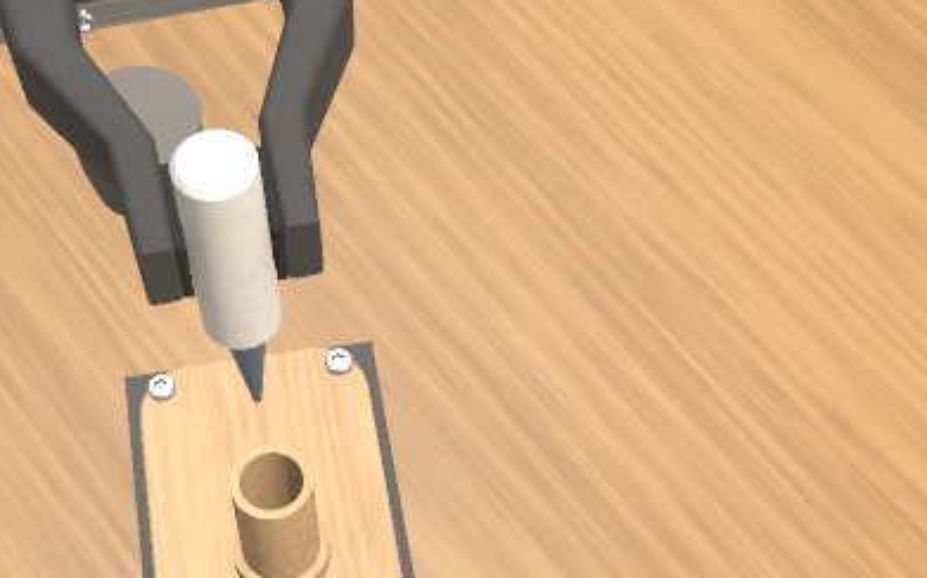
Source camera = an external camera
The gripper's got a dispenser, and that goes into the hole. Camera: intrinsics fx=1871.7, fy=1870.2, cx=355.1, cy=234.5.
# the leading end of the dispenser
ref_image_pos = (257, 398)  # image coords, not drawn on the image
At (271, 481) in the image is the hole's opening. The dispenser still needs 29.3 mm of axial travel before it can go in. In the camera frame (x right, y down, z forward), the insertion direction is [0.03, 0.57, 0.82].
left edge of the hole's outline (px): (239, 486)
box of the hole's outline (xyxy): [239, 452, 303, 510]
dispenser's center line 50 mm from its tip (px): (228, 241)
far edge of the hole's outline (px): (267, 453)
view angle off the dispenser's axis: 30°
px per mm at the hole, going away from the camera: 4.7
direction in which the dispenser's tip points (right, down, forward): [0.05, 0.56, 0.82]
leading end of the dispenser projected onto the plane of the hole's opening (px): (269, 474)
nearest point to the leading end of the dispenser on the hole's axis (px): (259, 405)

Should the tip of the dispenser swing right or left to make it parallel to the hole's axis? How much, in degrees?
left, 1°

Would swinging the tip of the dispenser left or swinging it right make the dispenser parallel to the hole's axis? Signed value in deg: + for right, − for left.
-1

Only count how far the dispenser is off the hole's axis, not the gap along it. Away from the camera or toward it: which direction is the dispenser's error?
Away from the camera.

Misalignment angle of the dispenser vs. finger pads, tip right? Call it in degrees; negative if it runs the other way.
1

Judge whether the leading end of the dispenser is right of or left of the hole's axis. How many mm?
0 mm

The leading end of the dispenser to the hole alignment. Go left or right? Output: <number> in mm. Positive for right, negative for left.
0
